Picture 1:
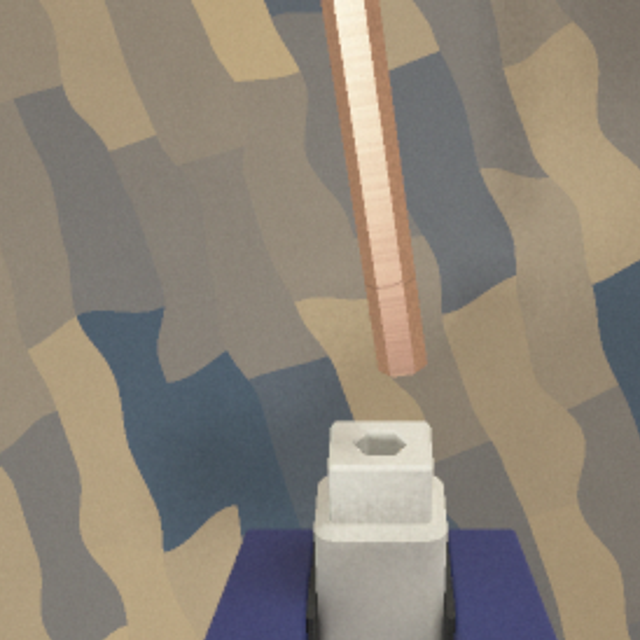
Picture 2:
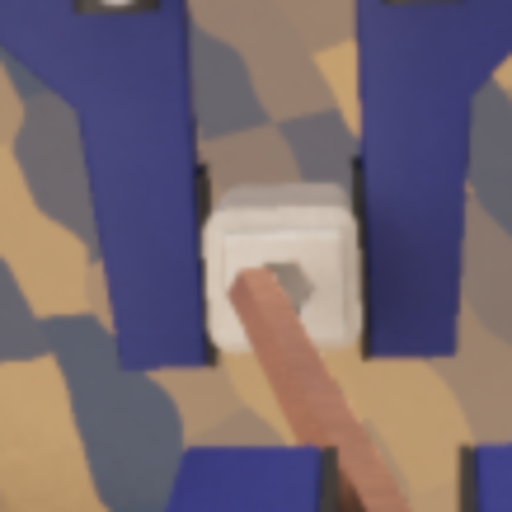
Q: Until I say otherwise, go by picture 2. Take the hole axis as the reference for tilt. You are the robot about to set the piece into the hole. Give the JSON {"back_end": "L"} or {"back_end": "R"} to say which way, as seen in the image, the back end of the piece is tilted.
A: {"back_end": "R"}
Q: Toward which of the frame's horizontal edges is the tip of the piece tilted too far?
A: Toward the top edge
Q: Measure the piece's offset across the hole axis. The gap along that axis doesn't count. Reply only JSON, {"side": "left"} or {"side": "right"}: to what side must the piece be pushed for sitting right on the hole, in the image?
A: {"side": "right"}
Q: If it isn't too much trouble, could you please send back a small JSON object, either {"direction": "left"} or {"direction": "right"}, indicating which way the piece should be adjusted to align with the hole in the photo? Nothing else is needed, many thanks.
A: {"direction": "right"}
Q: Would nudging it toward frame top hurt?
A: Yes
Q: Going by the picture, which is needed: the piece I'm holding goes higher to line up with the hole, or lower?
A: lower
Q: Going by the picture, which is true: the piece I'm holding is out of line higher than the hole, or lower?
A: higher
